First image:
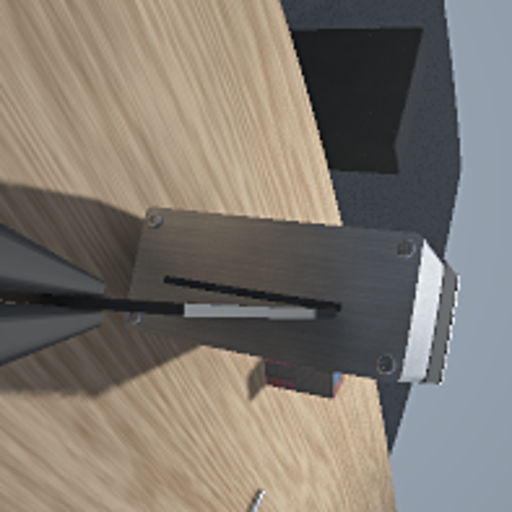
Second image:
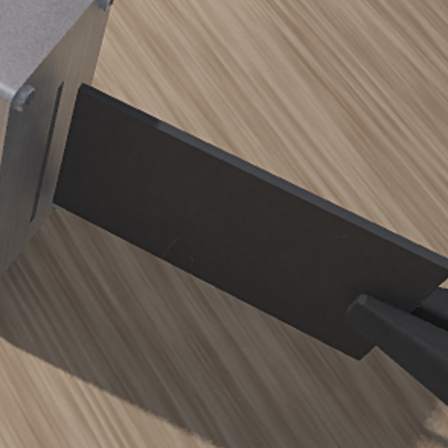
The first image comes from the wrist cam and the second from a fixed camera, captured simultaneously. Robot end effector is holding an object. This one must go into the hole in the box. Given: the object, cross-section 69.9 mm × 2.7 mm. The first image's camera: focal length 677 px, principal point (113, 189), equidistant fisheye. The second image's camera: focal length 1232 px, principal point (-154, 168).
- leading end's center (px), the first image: (241, 309)
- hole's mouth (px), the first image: (247, 293)
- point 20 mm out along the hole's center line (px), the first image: (223, 285)
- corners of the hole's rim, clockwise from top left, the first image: (165, 275), (341, 303), (340, 312), (163, 283)
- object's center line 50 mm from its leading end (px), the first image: (165, 306)
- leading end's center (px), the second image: (65, 147)
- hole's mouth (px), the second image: (45, 158)
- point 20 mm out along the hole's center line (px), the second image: (107, 194)
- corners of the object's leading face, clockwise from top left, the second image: (82, 82), (56, 195), (52, 202), (77, 90)
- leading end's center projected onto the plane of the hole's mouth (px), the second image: (57, 142)
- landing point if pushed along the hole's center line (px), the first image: (244, 310)

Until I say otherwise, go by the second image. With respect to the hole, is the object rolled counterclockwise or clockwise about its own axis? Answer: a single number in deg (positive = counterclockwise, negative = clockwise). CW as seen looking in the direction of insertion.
6

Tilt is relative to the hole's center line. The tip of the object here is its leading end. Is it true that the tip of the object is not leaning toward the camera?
No

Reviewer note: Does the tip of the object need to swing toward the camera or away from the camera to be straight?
The tip needs to swing 4° away from the camera.

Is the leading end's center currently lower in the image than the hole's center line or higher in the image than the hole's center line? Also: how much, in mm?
higher, 5.4 mm

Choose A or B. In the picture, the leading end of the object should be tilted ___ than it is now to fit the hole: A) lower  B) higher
B

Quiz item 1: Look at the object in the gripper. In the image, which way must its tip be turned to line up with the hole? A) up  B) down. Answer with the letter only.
A

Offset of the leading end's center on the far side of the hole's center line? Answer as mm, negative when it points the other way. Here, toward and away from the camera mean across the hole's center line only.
3.0
